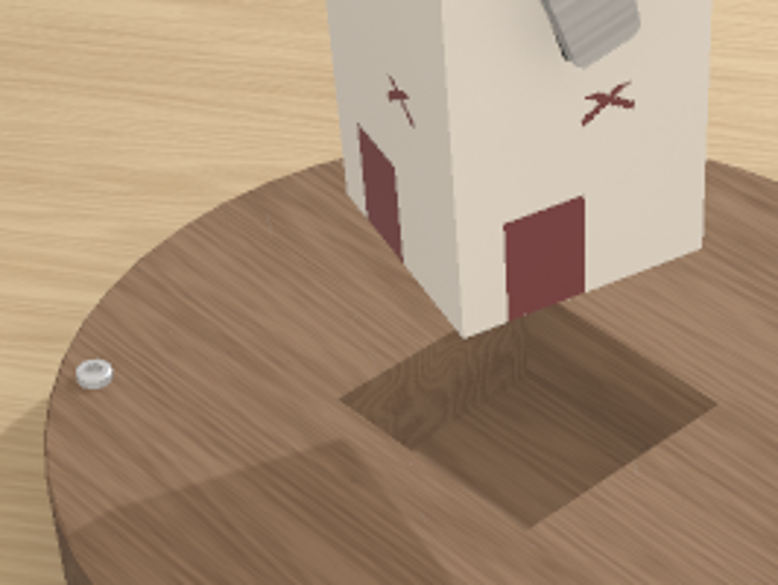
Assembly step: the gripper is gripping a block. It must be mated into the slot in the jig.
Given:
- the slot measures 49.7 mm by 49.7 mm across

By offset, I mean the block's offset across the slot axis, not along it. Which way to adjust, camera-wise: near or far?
Near.
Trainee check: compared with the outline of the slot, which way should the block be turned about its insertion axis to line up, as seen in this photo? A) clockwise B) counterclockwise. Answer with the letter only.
B
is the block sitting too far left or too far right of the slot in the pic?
too far left
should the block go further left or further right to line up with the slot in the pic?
further right
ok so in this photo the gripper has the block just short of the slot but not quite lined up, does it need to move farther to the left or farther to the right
farther to the right
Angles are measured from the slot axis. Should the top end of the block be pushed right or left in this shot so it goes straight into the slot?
Right.
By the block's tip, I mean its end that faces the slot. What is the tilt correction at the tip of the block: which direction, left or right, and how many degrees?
Left, 3°
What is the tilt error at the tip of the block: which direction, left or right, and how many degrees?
Right, 3°
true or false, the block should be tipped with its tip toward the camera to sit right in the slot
true
